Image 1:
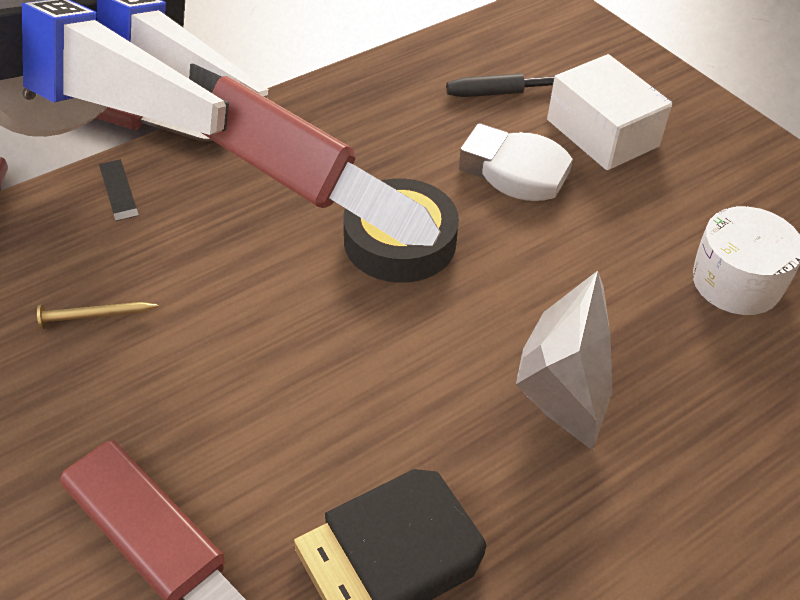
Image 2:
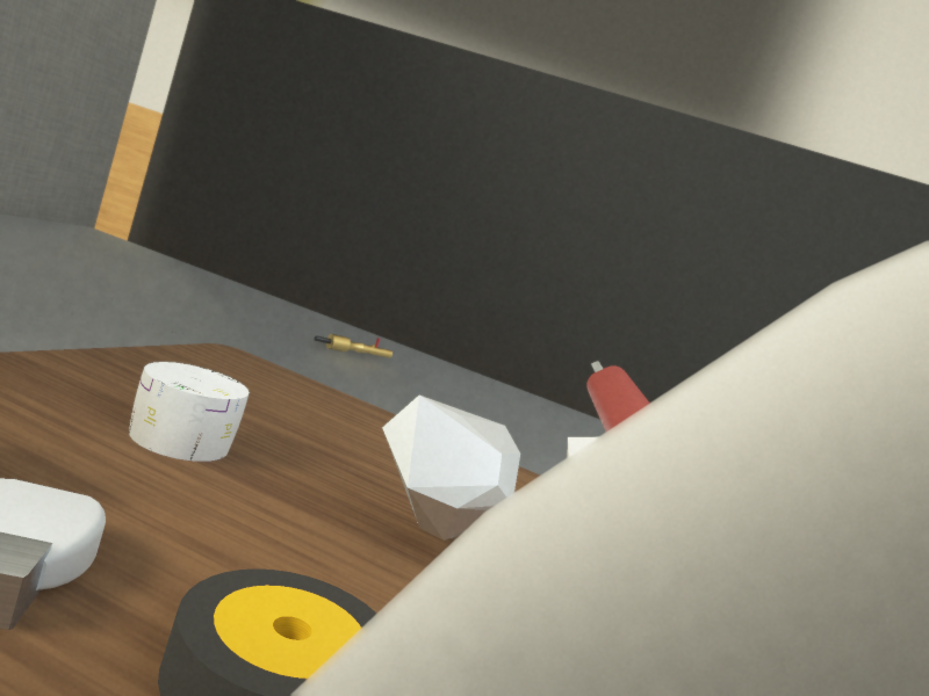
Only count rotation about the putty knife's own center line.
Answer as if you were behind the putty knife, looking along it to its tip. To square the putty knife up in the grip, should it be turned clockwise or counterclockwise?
clockwise
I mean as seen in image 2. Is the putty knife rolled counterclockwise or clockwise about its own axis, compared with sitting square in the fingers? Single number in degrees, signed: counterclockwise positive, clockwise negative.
25
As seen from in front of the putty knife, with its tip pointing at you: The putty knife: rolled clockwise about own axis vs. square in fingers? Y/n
yes
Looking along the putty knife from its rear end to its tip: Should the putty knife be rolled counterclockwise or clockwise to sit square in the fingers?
clockwise
